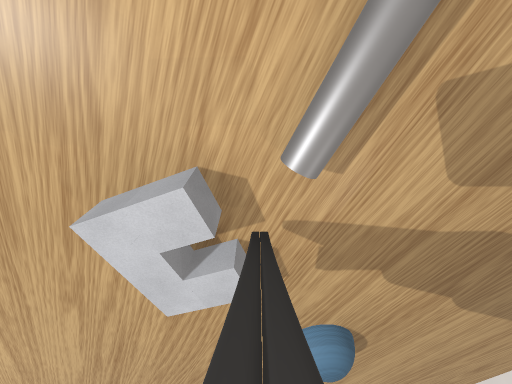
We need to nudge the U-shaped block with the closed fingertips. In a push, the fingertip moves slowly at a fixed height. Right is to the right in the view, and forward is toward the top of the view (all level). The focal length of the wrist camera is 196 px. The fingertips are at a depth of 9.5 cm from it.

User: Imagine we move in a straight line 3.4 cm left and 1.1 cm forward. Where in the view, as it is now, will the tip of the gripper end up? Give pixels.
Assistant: (186, 215)

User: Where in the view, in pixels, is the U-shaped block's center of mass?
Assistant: (176, 252)

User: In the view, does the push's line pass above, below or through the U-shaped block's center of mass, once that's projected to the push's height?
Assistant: Above it

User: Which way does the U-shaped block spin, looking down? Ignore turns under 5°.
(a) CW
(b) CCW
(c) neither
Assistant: b

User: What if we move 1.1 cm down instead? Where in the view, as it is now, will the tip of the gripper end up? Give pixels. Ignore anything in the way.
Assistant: (259, 220)

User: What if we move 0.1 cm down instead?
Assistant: (259, 233)

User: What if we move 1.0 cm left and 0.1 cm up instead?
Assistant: (238, 236)
